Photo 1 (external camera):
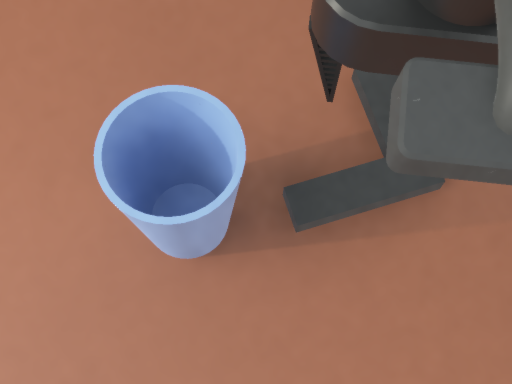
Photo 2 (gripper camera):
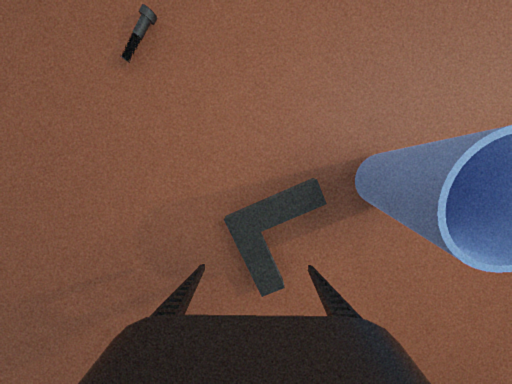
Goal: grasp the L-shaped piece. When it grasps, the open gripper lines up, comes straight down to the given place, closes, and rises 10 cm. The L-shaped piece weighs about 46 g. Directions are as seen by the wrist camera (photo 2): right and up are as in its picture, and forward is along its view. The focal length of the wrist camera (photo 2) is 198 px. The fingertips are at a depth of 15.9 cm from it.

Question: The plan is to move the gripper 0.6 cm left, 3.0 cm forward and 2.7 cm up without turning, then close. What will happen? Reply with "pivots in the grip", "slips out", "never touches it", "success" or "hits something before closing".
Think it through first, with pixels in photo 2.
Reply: Open fingertips: (206, 227) and (293, 227)
Their height above the table: 0.7 cm
Way in: clear.
The fingers overlap it by 0.7 cm from their tips.
Width at the pads: 4.0 cm
Once gripped, the pads press on it about 25° from head-on.
Weight: about 46 g
Center of mass: (268, 231), 1.9 cm horizontally from the middle of where it's gripped
The pads can hold that.
Answer: success

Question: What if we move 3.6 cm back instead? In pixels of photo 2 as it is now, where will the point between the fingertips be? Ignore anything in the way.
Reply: (256, 289)

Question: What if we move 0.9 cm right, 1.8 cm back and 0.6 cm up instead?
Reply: (268, 268)
